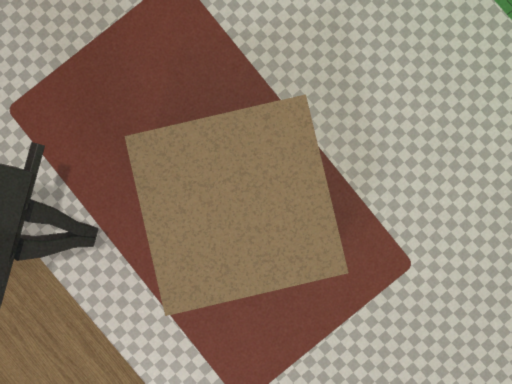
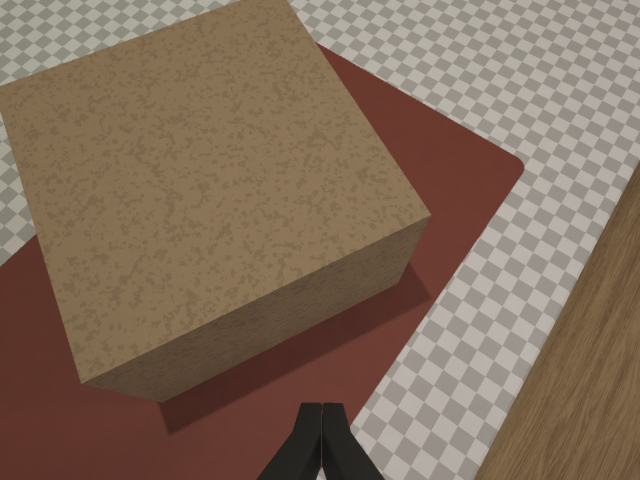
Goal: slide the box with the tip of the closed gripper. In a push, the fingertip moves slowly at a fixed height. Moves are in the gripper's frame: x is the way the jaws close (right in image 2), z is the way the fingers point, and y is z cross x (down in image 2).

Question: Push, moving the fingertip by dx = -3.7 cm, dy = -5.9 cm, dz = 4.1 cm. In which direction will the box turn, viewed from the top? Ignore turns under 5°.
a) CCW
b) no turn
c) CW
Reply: b

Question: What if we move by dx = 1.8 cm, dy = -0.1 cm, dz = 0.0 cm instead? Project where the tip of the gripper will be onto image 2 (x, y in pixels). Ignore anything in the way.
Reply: (369, 419)
